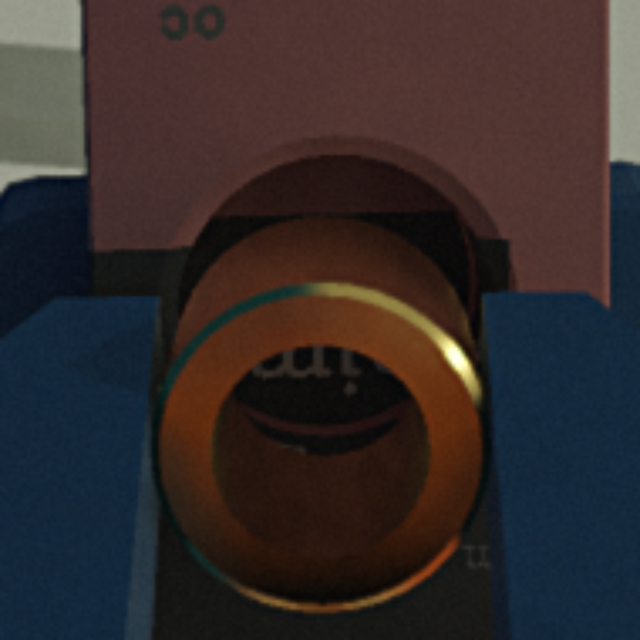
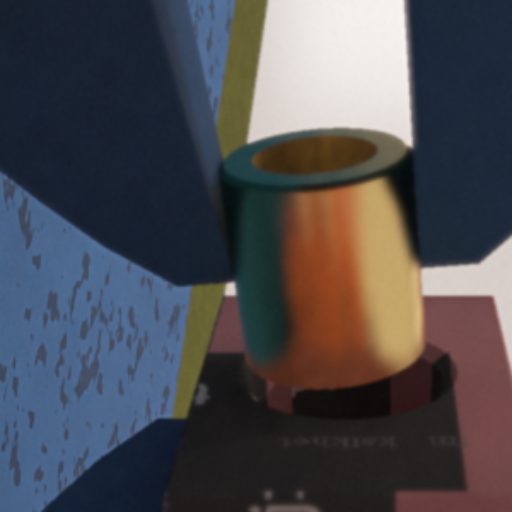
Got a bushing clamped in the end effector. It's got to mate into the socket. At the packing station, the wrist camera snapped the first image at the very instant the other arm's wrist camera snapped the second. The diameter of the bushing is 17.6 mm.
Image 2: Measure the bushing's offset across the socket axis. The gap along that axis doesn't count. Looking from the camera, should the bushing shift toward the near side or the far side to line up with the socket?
Far side
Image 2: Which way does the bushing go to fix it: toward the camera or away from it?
Away from the camera, 2.1 mm.
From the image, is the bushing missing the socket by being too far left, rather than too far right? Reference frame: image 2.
Yes
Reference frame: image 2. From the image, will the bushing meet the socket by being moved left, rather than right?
No
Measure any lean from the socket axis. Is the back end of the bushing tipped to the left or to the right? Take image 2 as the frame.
left
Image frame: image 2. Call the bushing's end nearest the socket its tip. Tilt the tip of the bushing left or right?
Left
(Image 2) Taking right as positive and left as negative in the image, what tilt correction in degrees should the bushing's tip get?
-5°
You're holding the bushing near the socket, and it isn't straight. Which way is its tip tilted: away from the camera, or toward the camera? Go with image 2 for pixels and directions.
away
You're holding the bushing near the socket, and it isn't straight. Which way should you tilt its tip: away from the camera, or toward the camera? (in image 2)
toward
